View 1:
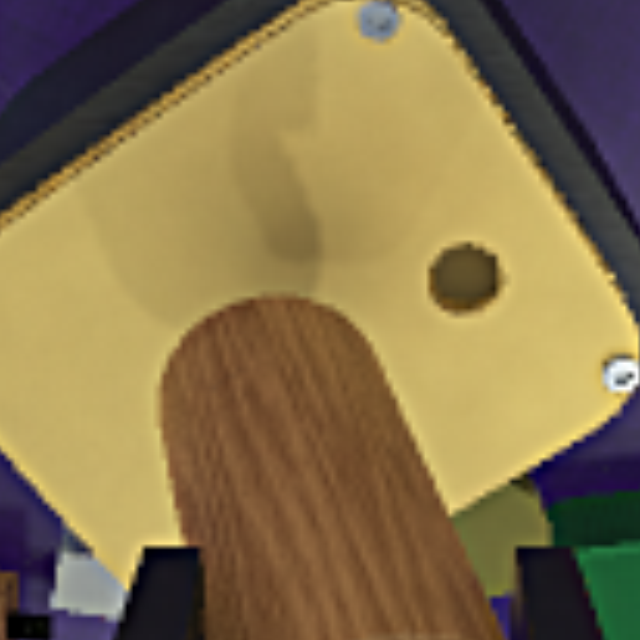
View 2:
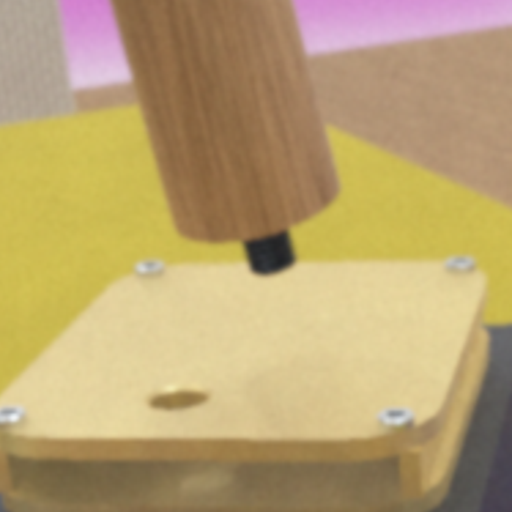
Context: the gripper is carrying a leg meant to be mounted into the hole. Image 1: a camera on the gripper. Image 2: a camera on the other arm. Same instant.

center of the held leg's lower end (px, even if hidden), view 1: [258, 362]
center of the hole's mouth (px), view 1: [466, 280]
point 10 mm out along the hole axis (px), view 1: [472, 310]
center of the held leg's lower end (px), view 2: [273, 265]
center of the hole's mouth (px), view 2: [178, 397]
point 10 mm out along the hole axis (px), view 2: [170, 333]
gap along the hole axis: 12.4 mm
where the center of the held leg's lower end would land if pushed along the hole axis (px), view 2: [280, 340]
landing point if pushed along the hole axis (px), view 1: [264, 322]
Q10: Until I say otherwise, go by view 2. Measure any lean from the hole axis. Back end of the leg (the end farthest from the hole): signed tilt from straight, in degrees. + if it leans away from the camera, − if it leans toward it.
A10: -7°
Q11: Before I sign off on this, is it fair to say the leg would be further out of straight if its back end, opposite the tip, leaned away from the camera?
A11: No
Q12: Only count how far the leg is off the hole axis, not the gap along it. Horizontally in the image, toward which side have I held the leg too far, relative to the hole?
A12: The right.
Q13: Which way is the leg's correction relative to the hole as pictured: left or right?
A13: Left
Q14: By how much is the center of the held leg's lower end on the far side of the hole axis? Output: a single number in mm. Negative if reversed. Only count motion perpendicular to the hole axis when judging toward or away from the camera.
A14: 20.9
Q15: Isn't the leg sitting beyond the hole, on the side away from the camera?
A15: Yes
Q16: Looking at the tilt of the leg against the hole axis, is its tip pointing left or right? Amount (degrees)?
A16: right, 9°
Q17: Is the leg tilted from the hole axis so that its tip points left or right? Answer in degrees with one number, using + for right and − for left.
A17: 9
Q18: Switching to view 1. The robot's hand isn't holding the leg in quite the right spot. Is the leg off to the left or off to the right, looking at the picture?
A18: It's off to the left.
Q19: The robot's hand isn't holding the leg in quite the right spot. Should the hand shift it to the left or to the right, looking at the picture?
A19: It should shift it to the right.
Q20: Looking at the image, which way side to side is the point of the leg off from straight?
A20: Left
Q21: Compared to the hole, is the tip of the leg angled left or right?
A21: Left.
